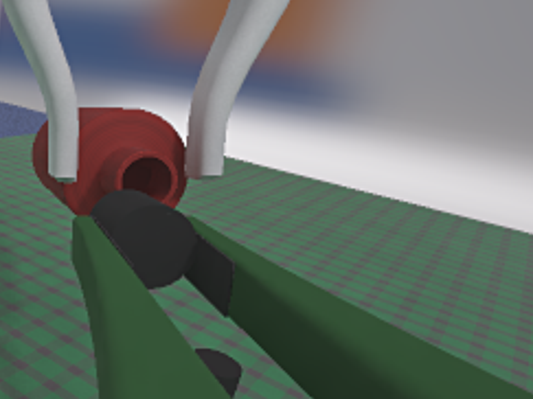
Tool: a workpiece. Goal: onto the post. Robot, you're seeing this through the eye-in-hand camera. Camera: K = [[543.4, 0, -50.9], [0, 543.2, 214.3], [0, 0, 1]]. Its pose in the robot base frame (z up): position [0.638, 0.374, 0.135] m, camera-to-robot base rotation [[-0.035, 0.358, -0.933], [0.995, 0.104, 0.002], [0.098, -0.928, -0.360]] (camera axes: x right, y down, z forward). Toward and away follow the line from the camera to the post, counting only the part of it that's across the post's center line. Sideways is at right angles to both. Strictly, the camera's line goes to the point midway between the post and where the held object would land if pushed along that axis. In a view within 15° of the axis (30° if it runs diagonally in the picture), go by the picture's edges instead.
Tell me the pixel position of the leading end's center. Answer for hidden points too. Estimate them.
[124, 225]

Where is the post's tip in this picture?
[146, 181]

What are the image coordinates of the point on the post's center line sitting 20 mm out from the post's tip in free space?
[172, 192]

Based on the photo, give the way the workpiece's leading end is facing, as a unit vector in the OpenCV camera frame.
[0.03, -0.20, 0.98]

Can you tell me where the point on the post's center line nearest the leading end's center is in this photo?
[147, 182]

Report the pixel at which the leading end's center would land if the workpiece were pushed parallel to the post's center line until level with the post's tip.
[123, 225]

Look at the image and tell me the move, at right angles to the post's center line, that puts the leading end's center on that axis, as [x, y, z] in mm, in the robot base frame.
[-2.4, 4.7, 13.9]

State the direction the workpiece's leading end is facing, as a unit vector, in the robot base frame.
[-0.99, 0.01, -0.16]

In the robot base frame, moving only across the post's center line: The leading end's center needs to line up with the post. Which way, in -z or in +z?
+z

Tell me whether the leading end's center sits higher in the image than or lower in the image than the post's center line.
Lower
